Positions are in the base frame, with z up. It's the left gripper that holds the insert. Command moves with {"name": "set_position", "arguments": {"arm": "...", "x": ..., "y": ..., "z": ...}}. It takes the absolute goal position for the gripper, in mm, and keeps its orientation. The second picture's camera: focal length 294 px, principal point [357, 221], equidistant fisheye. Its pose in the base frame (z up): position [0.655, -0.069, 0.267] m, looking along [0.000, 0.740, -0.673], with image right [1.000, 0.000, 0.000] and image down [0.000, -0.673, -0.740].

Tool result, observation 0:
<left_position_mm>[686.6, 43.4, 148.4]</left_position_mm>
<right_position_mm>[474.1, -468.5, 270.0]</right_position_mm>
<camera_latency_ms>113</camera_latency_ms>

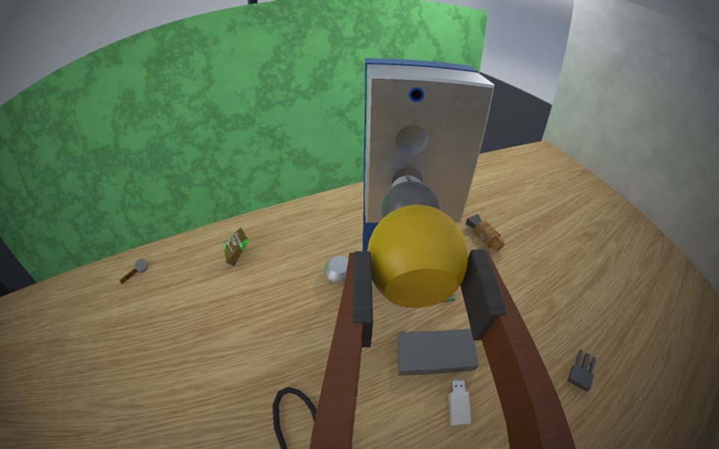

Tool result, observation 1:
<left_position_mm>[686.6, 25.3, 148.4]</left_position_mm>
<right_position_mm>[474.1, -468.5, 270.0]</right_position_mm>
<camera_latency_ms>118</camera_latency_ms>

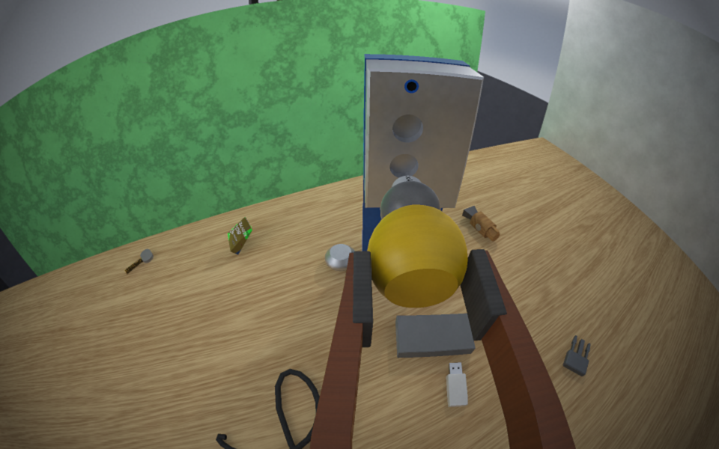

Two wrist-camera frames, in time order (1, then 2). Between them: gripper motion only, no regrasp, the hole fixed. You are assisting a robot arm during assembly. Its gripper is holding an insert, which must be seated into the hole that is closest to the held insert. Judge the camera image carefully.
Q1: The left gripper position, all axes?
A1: [686.6, 25.3, 148.4]

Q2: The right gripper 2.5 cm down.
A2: {"name": "set_position", "arguments": {"arm": "right", "x": 474.1, "y": -468.5, "z": 245.0}}

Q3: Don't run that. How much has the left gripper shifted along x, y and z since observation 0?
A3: [0.0, -18.1, 0.0]
